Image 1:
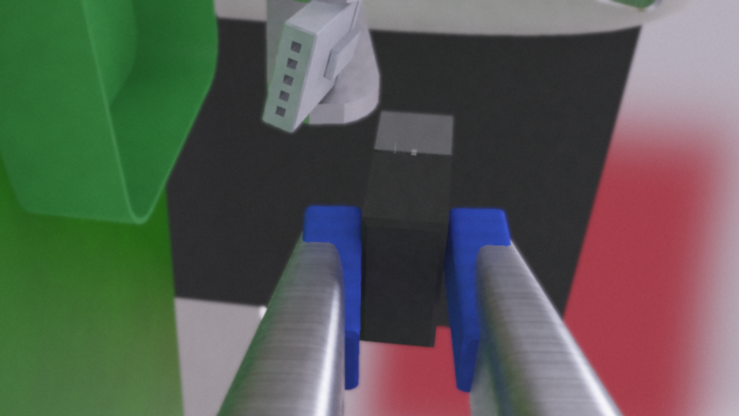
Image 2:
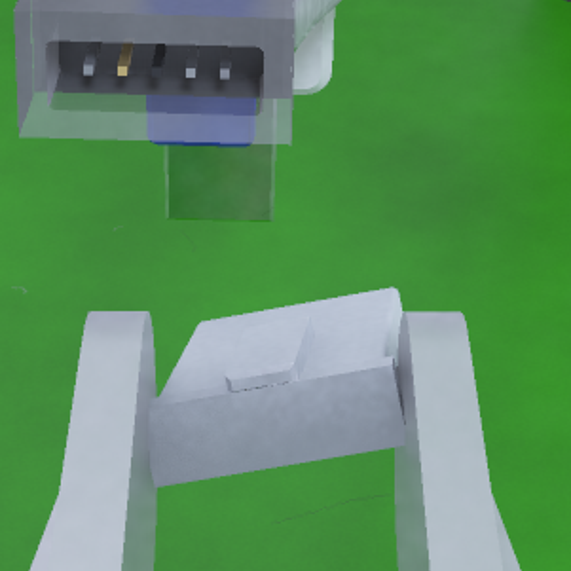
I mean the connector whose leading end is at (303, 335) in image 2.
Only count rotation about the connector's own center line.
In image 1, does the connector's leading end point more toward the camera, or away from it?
Toward
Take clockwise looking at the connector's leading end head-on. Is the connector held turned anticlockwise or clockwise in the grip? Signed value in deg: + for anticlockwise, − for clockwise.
-12
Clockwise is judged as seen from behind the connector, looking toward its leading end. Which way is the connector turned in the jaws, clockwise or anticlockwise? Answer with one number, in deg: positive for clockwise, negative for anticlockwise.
-12
